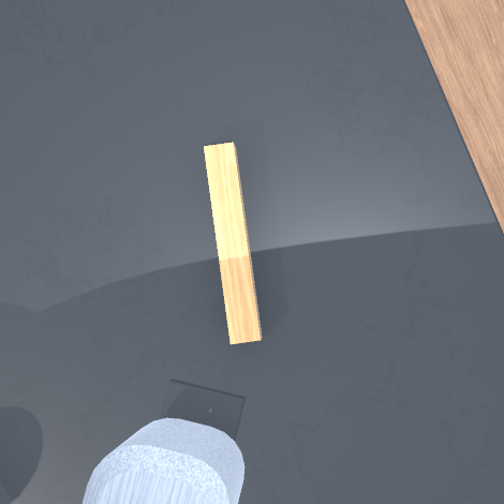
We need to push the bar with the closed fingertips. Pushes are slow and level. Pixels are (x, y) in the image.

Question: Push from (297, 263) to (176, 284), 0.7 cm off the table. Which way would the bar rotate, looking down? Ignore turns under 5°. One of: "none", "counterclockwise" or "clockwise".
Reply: clockwise
